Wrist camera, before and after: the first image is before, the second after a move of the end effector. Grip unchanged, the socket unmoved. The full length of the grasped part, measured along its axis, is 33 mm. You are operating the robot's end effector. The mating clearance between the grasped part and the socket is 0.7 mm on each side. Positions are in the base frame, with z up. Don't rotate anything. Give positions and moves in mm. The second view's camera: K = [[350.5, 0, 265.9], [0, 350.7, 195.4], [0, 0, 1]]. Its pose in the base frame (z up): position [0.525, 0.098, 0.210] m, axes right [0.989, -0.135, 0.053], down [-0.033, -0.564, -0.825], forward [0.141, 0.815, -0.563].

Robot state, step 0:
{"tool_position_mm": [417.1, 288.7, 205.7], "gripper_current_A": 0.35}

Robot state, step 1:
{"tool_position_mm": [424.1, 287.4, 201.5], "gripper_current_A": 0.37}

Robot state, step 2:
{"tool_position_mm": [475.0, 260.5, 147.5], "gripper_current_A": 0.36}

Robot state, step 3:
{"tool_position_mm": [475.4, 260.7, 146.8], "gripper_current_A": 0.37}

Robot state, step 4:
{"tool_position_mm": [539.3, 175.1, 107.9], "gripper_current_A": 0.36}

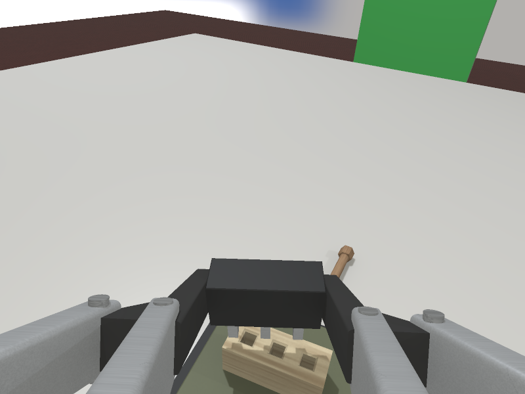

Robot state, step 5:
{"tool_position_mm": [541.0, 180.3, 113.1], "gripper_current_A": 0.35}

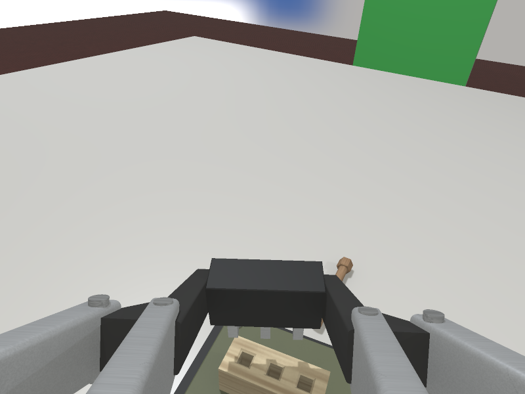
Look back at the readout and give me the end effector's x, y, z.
[541.0, 180.3, 113.1]
